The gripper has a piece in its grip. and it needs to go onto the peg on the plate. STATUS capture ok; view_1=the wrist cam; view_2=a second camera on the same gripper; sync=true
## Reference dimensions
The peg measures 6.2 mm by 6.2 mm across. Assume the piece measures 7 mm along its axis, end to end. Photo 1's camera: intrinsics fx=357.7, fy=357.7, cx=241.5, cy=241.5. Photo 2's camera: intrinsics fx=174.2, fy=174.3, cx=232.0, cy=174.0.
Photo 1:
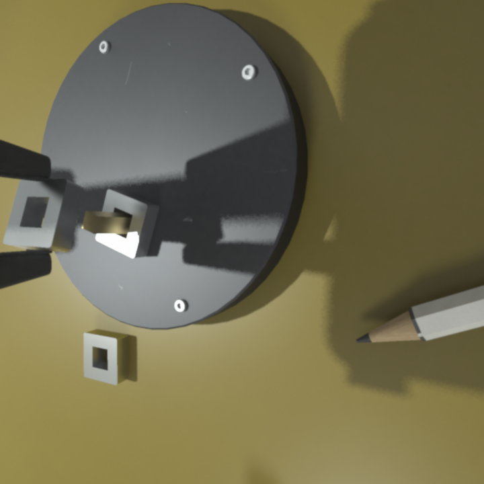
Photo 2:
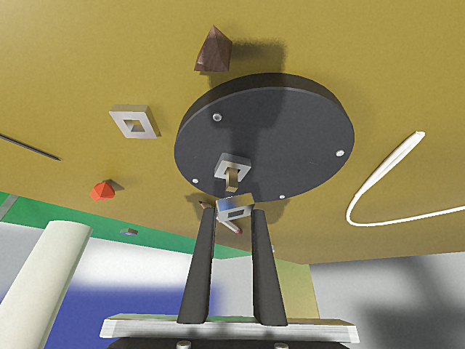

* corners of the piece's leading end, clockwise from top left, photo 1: (39,187), (85,187), (70,252), (23,248)
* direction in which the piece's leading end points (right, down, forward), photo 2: [-0.25, -0.84, 0.49]

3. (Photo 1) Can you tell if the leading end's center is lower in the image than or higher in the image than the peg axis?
higher

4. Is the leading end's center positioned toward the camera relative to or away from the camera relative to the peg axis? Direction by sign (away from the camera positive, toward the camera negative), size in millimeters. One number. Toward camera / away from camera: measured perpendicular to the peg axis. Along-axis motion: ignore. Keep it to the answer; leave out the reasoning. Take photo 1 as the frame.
3.1
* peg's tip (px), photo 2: (231,189)

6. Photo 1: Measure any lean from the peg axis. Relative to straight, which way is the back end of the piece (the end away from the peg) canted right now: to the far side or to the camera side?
Camera side

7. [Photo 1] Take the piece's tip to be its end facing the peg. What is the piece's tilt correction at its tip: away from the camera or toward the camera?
The tip needs 3° toward the camera.
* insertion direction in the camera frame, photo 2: [0.01, -0.83, 0.56]
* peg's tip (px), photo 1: (89,222)
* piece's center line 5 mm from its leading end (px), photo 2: (235,210)
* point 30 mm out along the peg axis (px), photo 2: (231,237)

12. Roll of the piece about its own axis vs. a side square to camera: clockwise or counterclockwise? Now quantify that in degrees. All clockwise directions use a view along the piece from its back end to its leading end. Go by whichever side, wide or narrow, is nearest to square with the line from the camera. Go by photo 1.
counterclockwise, 12°
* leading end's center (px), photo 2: (233,202)
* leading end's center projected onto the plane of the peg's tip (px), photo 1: (83,219)

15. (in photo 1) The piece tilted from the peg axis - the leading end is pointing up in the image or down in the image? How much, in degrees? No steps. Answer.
down, 15°
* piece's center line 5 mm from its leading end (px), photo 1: (39,213)
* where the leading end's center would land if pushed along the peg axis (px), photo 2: (233,187)

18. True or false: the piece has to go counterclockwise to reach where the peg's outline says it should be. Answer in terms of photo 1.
False.
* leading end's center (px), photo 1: (54,218)

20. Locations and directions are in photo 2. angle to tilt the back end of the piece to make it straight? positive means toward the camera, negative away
+4°
